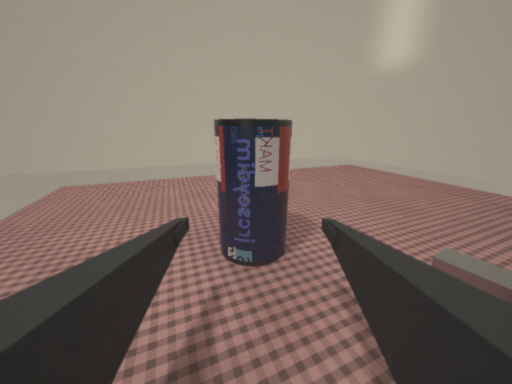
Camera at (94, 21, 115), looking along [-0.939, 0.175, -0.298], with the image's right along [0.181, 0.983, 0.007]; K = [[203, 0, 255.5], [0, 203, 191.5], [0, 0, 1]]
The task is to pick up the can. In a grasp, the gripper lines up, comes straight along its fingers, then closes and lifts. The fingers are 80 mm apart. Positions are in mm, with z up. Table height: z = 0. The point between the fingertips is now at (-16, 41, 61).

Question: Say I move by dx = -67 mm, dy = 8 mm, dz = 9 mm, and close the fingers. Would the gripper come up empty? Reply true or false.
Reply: false
